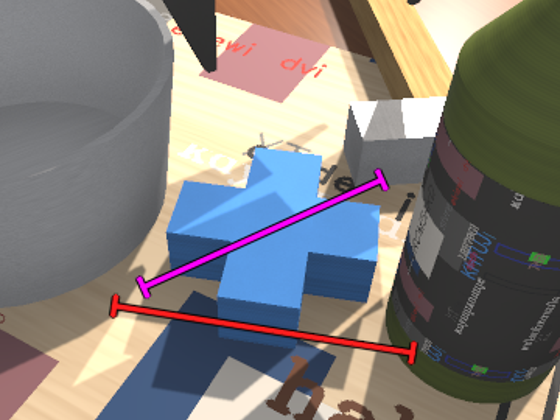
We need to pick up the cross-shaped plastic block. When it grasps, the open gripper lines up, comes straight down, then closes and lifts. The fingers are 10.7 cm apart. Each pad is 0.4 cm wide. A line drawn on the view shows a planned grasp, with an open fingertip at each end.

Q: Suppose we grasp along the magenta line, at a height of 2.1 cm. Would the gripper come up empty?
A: No
